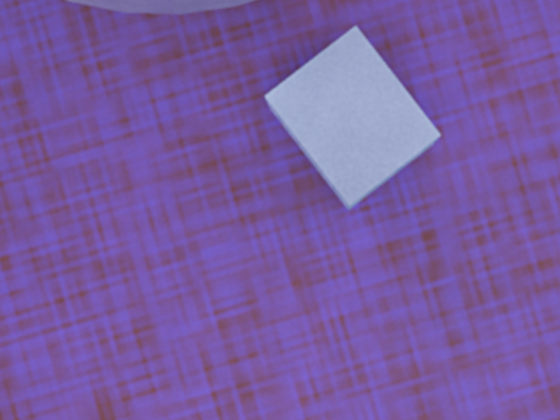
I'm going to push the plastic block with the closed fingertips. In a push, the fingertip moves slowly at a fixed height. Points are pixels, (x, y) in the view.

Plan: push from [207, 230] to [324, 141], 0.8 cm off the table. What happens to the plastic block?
It slides along with almost no turn.
